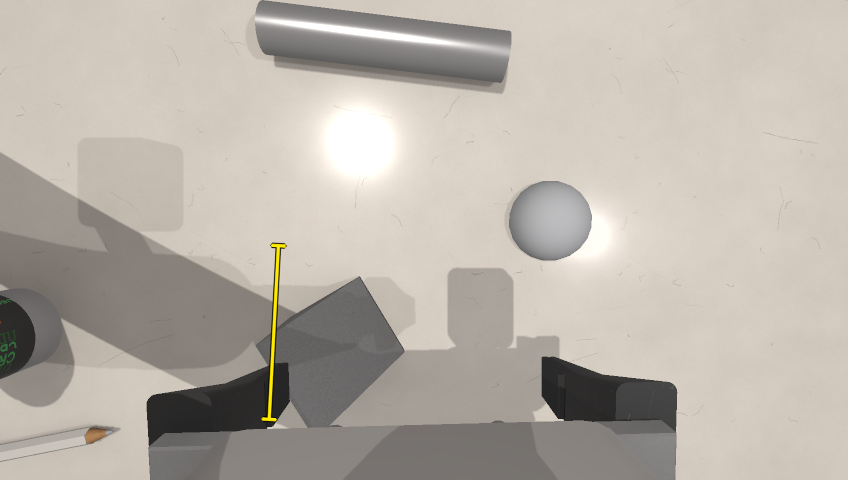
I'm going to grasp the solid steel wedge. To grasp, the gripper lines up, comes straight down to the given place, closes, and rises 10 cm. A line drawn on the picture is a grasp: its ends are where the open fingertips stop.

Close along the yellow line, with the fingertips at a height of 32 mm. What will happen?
It slips out as the fingers close.

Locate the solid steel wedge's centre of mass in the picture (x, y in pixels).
[331, 349]
